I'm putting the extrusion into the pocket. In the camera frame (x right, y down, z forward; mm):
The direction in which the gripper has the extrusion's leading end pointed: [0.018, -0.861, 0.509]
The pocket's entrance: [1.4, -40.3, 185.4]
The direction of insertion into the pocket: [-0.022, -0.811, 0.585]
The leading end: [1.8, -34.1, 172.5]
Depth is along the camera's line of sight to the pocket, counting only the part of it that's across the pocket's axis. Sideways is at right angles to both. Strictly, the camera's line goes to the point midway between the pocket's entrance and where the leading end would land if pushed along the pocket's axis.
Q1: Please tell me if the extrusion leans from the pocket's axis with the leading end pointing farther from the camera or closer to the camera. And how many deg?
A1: 5 deg closer
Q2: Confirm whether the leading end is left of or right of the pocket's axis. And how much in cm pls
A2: 0.04 cm right
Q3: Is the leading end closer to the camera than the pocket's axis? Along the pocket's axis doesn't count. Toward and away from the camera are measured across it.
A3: Yes
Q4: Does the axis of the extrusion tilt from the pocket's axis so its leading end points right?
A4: Yes
